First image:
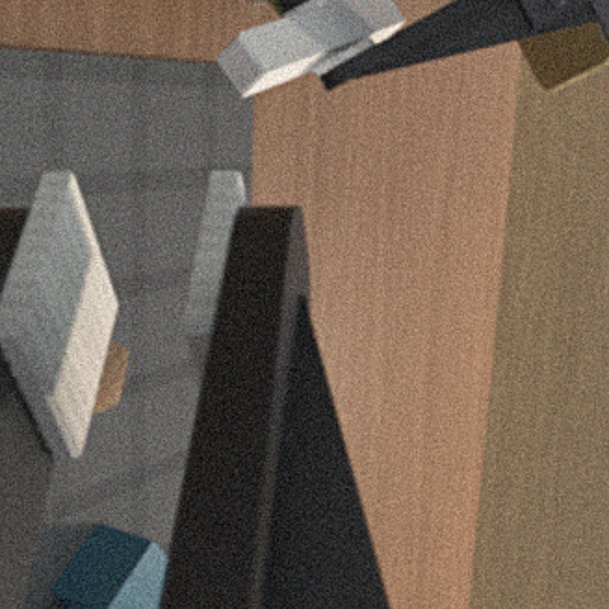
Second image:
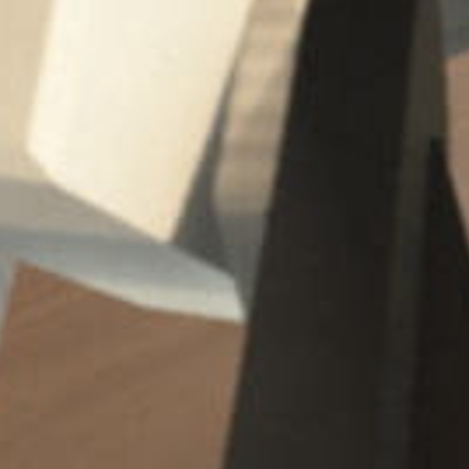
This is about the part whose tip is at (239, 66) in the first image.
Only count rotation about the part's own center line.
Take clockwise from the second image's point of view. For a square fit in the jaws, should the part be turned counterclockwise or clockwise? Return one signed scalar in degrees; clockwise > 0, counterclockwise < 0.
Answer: -9.0
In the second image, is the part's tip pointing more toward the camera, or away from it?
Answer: away
